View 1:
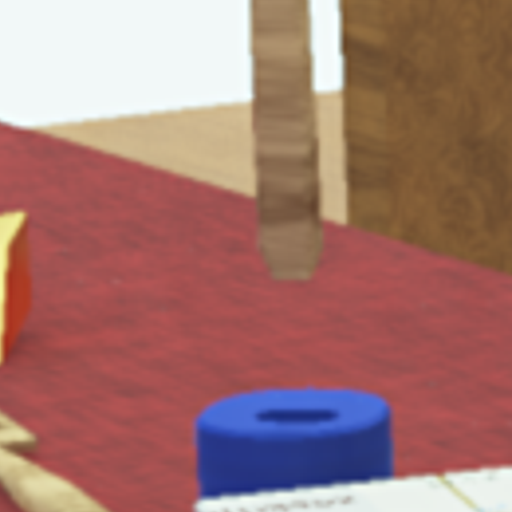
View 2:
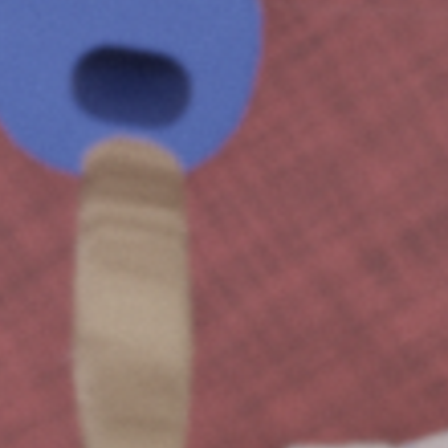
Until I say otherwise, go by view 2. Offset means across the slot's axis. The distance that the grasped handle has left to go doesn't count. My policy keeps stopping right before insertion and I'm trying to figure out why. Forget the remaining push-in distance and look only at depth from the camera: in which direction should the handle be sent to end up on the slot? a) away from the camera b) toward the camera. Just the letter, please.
a
